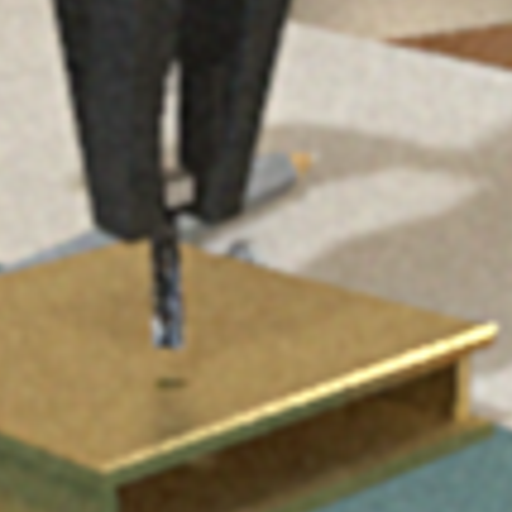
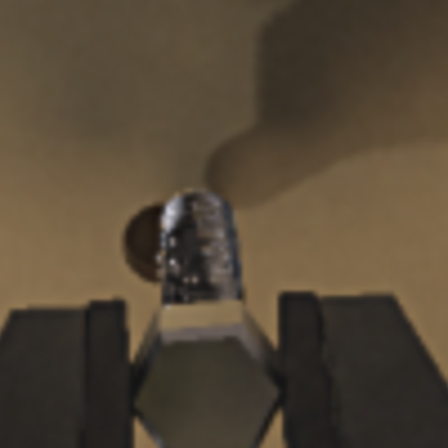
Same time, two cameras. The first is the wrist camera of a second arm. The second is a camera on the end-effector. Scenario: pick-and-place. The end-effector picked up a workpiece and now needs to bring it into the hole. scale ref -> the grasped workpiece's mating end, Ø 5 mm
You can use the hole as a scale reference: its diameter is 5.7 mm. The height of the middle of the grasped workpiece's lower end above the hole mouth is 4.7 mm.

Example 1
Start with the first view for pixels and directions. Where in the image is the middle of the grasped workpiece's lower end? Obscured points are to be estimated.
[169, 346]
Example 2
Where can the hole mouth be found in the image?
[171, 384]
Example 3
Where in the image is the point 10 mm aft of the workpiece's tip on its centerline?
[166, 281]
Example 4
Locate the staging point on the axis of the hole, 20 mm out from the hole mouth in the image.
[165, 254]
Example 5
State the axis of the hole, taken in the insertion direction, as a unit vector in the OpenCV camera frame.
[0.02, 0.93, 0.37]
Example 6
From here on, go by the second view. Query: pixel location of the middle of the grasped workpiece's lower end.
[198, 224]
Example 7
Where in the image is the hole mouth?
[164, 244]
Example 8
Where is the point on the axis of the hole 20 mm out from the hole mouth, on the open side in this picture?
[166, 368]
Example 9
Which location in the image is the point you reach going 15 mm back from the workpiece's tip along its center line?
[203, 316]
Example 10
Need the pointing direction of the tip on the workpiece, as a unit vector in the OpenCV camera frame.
[0.03, -0.18, 0.98]
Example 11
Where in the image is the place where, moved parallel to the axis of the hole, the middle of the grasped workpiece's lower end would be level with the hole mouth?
[197, 199]
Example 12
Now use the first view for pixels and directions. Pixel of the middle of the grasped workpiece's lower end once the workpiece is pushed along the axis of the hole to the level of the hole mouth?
[170, 375]
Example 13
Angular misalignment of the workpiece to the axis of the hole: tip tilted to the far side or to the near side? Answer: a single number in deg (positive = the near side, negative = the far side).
0
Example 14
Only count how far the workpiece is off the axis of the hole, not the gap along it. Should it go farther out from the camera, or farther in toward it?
Farther in toward the camera, 3.7 mm.
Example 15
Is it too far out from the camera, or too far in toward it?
Too far out from the camera, 3.7 mm.
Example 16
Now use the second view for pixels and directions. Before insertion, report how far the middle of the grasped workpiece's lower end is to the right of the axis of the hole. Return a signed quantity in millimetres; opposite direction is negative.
2.2
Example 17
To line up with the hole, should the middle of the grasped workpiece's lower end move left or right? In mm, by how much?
Left, 2.2 mm
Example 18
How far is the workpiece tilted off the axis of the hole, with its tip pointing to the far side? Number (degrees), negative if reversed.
0
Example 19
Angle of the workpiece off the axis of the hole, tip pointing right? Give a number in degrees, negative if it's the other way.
0
